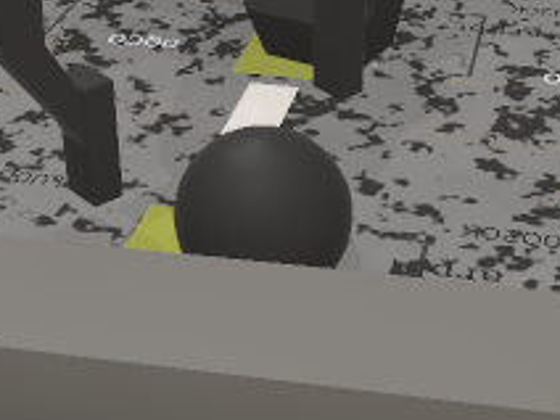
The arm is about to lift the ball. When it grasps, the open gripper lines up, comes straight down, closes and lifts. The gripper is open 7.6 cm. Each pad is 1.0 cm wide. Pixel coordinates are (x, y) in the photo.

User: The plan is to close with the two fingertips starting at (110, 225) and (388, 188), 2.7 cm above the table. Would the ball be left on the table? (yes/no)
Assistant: no
